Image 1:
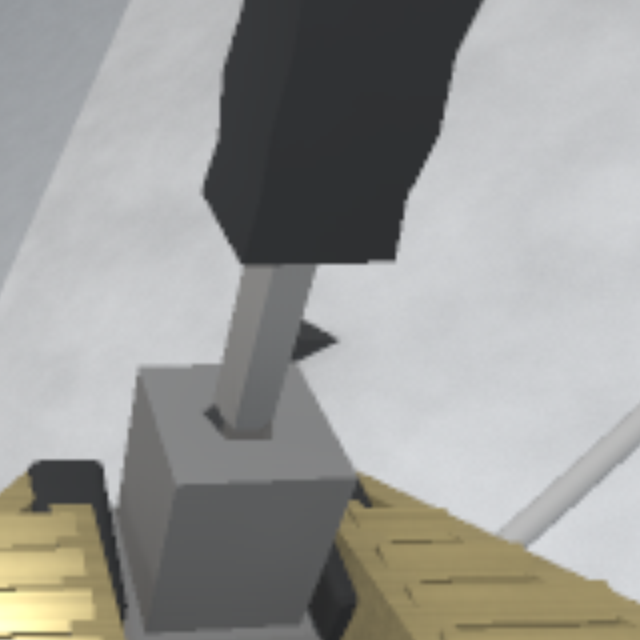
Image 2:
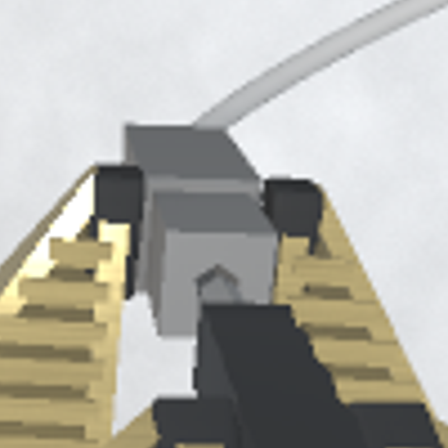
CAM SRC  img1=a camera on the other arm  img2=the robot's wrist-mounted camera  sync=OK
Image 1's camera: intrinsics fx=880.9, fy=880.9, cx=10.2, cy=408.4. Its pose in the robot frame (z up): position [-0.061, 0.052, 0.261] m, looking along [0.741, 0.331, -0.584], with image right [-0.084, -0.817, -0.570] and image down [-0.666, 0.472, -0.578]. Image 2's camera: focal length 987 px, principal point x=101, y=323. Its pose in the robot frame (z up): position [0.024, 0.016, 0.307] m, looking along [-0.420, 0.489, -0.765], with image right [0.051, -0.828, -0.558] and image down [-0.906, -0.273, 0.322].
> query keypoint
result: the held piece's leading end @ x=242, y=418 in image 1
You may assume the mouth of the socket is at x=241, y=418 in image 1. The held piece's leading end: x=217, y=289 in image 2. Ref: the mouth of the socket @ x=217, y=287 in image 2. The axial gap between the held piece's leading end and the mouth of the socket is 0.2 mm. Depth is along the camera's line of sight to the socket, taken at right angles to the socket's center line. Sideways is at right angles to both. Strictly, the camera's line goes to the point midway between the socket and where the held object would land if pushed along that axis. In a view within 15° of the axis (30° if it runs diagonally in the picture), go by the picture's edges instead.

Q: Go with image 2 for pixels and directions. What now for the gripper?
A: It's lined up and straight, so guide it straight in.
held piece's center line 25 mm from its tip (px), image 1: x=336, y=52
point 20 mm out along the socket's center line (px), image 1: x=311, y=147
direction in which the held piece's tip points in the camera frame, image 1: [-0.03, 0.76, 0.64]
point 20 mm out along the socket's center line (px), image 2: x=250, y=366
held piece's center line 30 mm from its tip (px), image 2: x=272, y=420
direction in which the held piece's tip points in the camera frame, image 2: [-0.05, -0.39, 0.92]
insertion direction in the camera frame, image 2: [-0.05, -0.40, 0.92]
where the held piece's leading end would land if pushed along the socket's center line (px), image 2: x=216, y=288
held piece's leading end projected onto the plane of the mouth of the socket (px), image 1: x=241, y=420
